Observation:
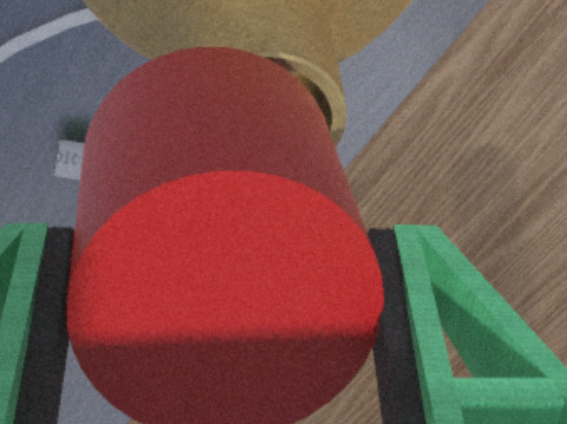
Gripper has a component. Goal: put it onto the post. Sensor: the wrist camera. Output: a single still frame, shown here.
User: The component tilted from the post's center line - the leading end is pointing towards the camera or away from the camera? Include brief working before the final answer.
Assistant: Leading end at (207, 159)
20 mm back along its center line: (225, 299)
If it were straight, that would be at (208, 348)
The difference has a component of 43.1 px towards the camera
At about 9.92 px/mm, that's 43.1 / 9.92 = 4.3 mm
Its rear end leans asin(4.3 / 20) = 12° that way, so its leading end points away from the camera
So: away

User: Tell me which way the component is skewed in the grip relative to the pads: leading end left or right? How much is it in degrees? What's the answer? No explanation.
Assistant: 4 degrees left

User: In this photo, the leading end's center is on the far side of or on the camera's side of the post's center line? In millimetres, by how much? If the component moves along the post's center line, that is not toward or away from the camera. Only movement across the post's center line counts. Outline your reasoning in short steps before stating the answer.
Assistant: Leading end at (207, 159), post at (264, 121)
Gap along the axis ≈ 6.3 mm
Pushed straight on, it lands at (207, 113)
Its miss has a component of 10.2 px towards the camera
Scale that way ≈ 8.63 px/mm
Offset = 10.2 / 8.63 = 1.2 mm
So: 1.2 mm to the camera's side

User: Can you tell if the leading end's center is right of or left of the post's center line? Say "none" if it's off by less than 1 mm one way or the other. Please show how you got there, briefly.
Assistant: Leading end at (207, 159), post at (264, 121)
Gap along the axis ≈ 6.3 mm
Pushed straight on, it lands at (207, 113)
Its miss has a component of 56.2 px left
Scale that way ≈ 10.97 px/mm
Offset = 56.2 / 10.97 = 5.1 mm
So: left

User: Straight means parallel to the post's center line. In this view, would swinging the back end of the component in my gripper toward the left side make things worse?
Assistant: No
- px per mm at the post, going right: 10.9
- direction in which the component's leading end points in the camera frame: [-0.08, -0.33, 0.94]
